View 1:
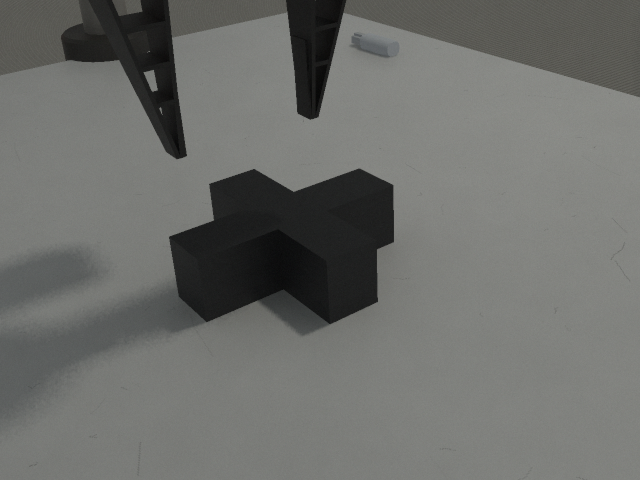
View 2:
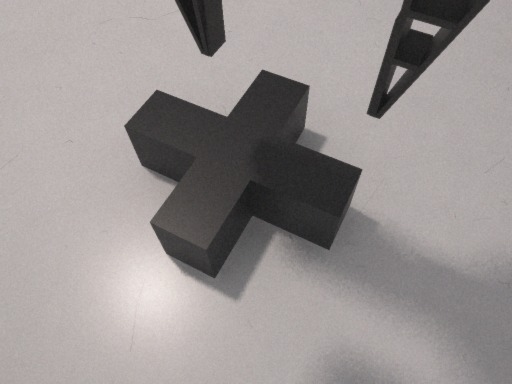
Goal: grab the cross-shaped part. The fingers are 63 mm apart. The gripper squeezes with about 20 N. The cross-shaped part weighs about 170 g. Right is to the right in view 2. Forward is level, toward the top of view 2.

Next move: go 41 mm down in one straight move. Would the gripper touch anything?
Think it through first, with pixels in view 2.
Path of the gripper's tip: (291, 75) to (286, 144)
Height above the table: 82 mm to 42 mm
Nothing is in the way.
Answer: No.
